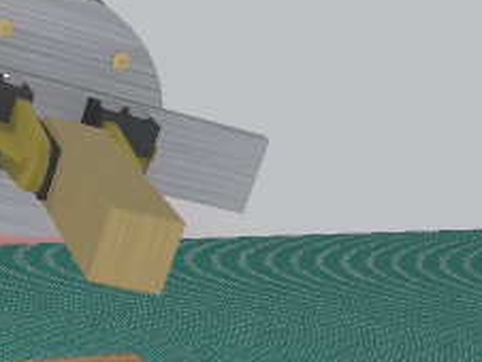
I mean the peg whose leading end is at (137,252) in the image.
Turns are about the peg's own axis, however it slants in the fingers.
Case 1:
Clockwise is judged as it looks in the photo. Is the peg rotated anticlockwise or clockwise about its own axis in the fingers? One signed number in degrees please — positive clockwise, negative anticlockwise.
0
